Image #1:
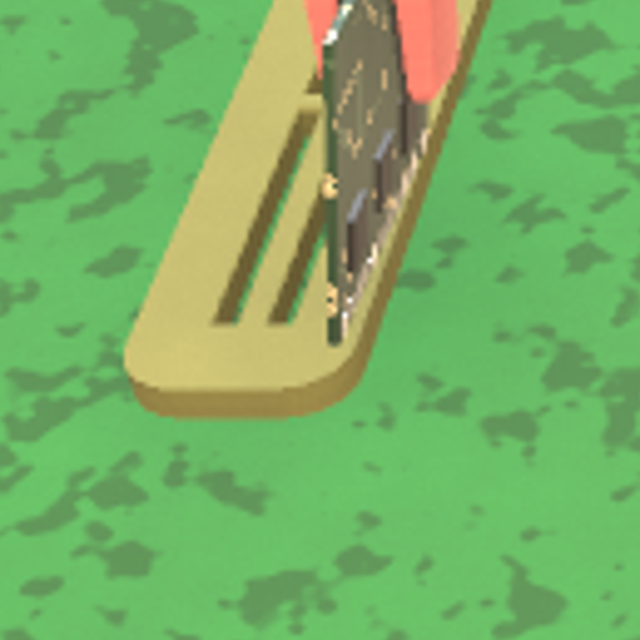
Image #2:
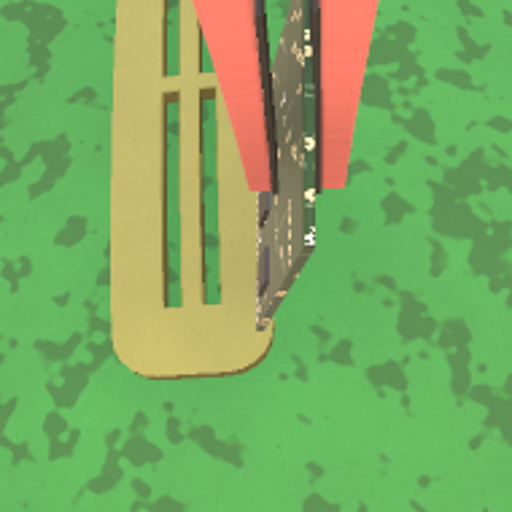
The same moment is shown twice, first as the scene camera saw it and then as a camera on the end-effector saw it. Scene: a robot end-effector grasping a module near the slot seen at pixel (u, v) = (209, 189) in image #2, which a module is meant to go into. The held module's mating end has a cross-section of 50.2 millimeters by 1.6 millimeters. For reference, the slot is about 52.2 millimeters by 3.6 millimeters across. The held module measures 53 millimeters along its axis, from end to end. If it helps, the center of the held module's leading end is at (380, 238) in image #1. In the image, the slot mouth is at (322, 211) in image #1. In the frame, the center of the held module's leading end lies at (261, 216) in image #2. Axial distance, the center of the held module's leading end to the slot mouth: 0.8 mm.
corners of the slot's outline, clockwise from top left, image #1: (349, 108), (372, 108), (292, 323), (267, 323)
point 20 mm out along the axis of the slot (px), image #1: (293, 101)
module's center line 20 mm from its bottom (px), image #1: (380, 129)
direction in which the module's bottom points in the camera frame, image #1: [-0.15, 0.74, 0.65]
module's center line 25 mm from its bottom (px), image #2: (279, 167)
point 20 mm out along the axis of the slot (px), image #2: (194, 148)
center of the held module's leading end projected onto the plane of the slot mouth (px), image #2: (261, 218)
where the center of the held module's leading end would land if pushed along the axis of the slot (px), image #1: (381, 243)

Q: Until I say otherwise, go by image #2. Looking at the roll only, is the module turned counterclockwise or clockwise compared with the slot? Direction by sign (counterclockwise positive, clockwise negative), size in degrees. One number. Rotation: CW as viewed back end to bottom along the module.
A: -3

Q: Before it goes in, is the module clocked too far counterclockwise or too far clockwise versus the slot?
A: clockwise

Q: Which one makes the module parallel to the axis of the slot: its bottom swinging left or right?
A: right

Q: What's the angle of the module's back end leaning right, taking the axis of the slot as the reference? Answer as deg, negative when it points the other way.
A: 11

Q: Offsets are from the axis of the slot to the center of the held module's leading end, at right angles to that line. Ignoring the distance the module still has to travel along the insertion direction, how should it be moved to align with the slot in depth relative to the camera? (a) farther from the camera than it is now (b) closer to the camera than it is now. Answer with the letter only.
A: a

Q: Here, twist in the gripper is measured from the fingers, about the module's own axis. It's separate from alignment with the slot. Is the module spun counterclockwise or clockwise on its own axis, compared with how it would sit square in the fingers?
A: clockwise
